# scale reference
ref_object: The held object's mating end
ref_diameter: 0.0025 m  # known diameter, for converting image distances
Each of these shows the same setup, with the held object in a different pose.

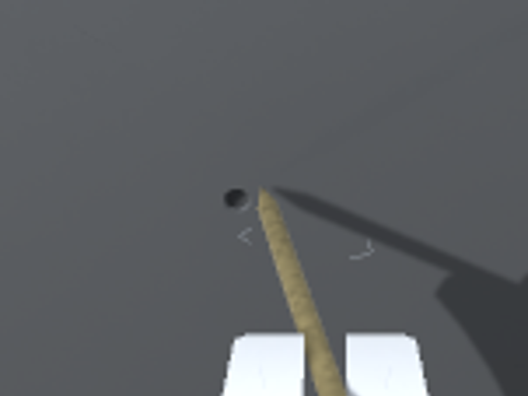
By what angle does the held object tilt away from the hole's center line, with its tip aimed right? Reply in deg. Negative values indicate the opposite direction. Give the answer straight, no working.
-10
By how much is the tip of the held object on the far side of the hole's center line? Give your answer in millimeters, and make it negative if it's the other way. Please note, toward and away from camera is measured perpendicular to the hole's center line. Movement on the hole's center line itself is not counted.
-2.7
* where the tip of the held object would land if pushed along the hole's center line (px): (261, 182)

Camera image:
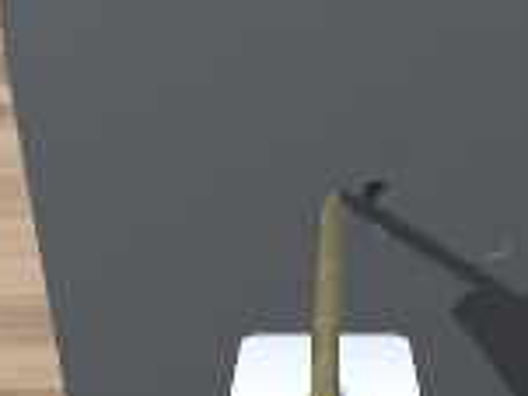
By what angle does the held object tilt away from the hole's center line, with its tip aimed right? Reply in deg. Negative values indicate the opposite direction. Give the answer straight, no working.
+2
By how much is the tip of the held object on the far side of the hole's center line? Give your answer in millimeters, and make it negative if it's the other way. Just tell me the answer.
-0.8
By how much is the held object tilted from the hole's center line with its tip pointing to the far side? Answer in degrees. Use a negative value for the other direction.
0
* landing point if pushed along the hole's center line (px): (334, 189)

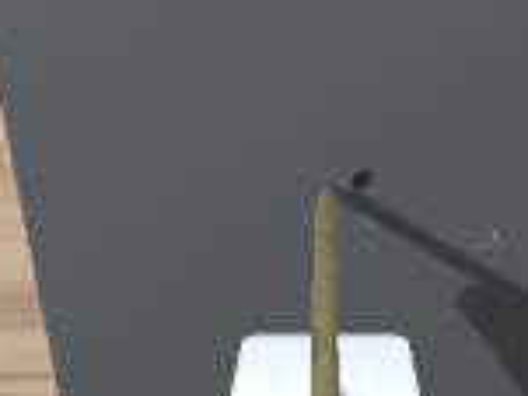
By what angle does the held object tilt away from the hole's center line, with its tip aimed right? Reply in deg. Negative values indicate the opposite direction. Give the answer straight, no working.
0
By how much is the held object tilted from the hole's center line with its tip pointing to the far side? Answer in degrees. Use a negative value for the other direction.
0
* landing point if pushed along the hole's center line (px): (326, 183)

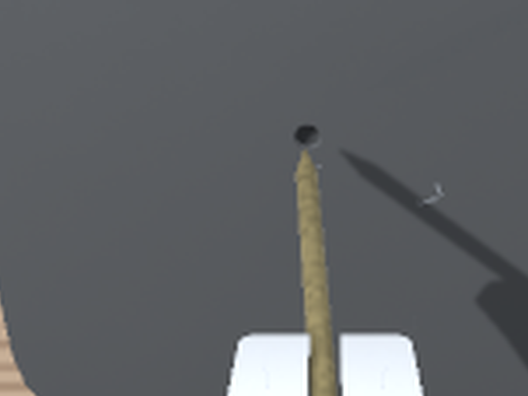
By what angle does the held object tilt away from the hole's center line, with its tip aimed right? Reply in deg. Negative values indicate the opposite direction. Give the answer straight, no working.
-4
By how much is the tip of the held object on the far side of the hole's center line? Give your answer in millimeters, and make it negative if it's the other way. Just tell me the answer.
-1.0
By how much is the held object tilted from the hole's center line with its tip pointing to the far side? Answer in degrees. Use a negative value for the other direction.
-12
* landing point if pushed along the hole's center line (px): (305, 129)

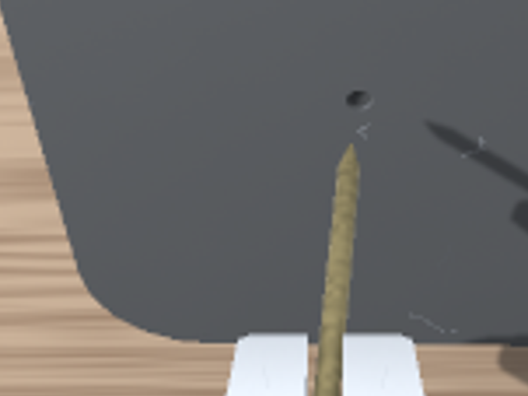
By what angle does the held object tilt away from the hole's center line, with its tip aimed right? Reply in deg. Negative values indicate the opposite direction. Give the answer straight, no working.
+5
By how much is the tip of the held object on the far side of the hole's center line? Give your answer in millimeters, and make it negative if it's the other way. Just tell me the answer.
-3.3
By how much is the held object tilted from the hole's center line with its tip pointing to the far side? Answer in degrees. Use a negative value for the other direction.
0
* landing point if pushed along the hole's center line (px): (349, 82)
